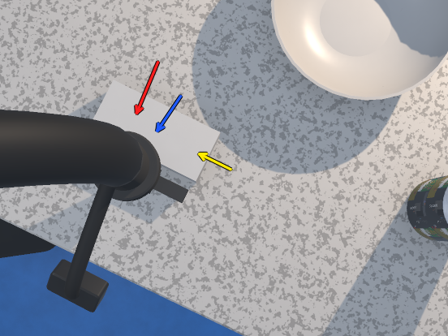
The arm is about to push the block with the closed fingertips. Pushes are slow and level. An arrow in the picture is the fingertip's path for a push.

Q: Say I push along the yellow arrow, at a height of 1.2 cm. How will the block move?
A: It slides along with almost no turn.
